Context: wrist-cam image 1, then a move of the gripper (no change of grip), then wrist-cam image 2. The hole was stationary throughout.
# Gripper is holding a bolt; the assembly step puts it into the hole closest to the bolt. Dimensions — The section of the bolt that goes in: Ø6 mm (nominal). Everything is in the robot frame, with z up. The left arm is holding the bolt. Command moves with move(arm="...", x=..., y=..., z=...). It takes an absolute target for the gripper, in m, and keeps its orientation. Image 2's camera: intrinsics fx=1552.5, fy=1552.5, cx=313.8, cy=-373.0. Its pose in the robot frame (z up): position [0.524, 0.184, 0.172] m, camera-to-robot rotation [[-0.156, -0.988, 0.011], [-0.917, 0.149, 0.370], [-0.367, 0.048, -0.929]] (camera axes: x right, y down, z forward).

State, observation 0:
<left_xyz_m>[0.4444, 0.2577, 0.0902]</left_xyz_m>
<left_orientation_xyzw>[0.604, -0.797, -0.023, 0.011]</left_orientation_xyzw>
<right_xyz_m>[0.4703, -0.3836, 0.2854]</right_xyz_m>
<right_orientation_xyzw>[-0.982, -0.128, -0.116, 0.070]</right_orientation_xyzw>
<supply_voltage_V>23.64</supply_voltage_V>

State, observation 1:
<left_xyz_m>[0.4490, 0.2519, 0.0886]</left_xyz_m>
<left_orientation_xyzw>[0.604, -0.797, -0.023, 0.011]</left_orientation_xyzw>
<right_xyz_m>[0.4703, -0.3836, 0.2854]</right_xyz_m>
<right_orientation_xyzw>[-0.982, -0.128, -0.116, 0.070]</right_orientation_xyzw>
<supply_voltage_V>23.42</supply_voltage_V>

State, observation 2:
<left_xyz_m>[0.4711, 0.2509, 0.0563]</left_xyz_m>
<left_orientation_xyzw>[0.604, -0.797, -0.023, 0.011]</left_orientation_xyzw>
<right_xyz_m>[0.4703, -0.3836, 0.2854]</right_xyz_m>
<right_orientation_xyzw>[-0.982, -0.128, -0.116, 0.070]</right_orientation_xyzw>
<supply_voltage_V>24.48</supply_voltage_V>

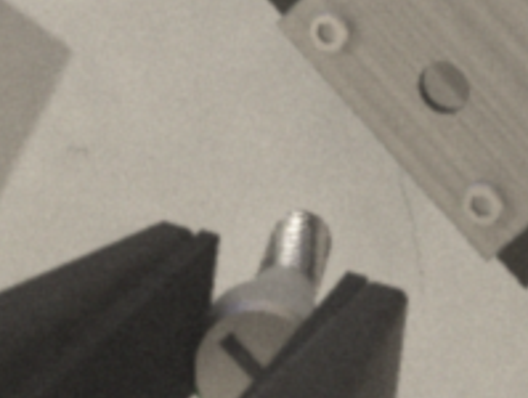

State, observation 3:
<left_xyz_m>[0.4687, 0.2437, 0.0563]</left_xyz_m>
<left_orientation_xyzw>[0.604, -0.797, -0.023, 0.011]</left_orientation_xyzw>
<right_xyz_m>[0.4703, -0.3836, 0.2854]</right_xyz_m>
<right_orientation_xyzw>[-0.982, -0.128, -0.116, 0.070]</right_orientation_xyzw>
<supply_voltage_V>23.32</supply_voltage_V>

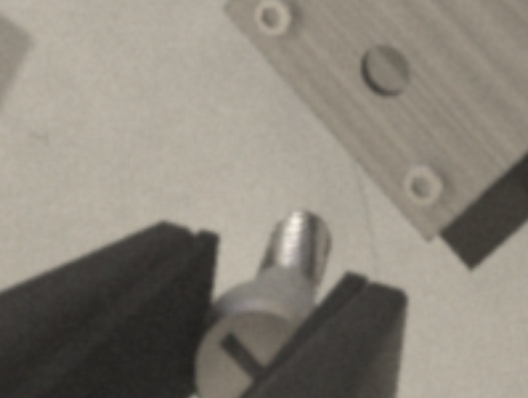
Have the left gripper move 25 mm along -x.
move(arm="left", x=0.4437, y=0.2437, z=0.0563)
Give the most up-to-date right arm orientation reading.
[-0.982, -0.128, -0.116, 0.070]
